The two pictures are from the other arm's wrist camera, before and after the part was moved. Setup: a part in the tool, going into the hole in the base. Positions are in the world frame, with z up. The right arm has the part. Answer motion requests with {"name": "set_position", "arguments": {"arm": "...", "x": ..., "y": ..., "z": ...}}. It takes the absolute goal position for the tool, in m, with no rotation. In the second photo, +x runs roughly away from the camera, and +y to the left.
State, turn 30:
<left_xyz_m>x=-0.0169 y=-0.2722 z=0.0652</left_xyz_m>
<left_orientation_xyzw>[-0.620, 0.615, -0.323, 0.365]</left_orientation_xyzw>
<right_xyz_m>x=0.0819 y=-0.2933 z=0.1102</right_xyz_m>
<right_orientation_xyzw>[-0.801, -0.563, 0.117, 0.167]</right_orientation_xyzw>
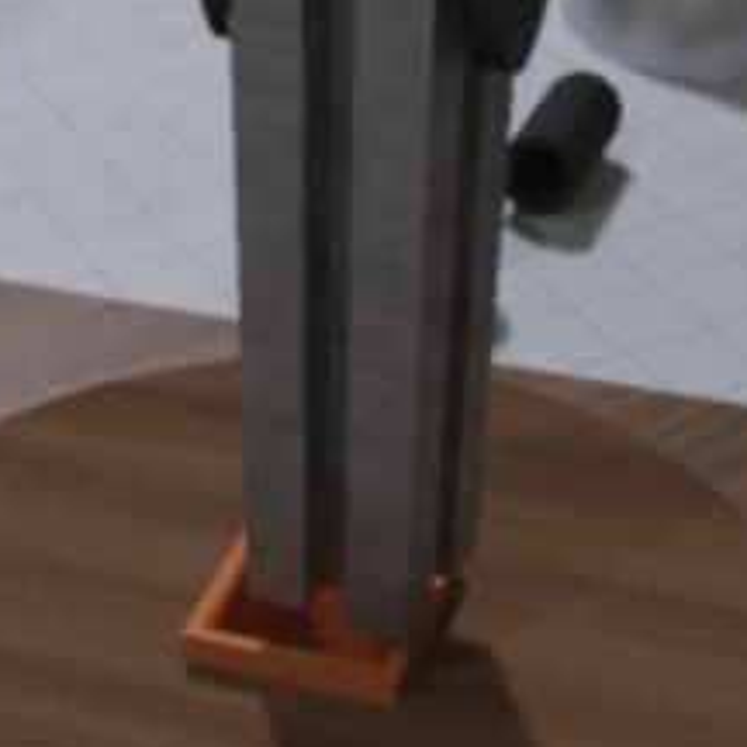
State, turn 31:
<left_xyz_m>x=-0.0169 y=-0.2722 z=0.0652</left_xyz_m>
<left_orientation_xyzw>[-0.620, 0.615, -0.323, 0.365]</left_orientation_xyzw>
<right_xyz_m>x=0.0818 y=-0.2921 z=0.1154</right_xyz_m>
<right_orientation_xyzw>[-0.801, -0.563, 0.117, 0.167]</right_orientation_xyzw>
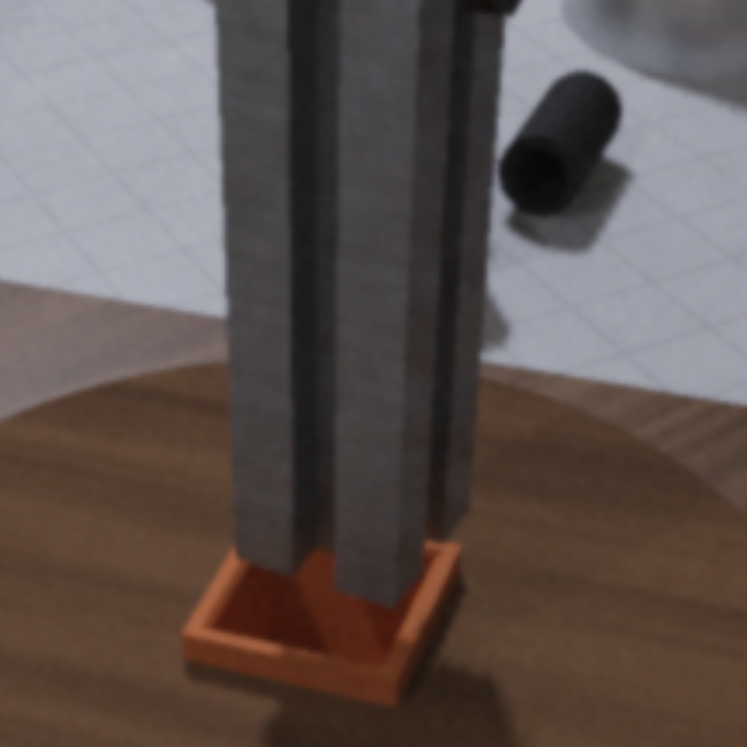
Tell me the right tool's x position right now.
0.0818 m

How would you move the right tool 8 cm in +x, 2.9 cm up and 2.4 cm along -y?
{"name": "set_position", "arguments": {"arm": "right", "x": 0.1618, "y": -0.3161, "z": 0.1444}}

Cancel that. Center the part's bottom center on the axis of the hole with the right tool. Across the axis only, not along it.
{"name": "set_position", "arguments": {"arm": "right", "x": 0.0844, "y": -0.2888, "z": 0.1154}}
